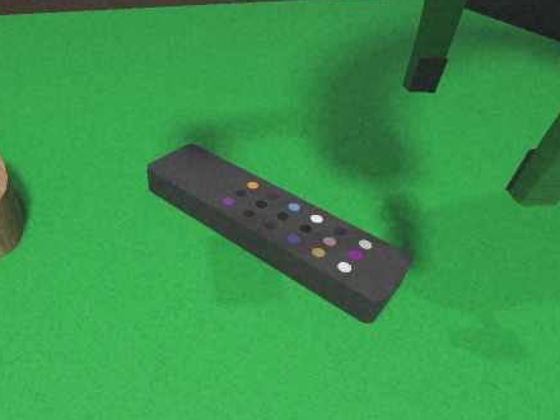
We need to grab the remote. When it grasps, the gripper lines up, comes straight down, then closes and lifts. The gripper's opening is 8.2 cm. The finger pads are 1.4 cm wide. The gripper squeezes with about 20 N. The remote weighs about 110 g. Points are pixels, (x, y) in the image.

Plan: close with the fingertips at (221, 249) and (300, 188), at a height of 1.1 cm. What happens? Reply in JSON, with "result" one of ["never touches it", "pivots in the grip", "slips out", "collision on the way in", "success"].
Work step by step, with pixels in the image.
Way in: clear.
The fingers overlap it by 0.8 cm from their tips.
Width at the pads: 4.4 cm
Once gripped, the pads press on it head-on.
Weight: about 110 g
Center of mass: (264, 218), 0.2 cm horizontally from the middle of where it's gripped
The pads can hold that.
Answer: {"result": "success"}
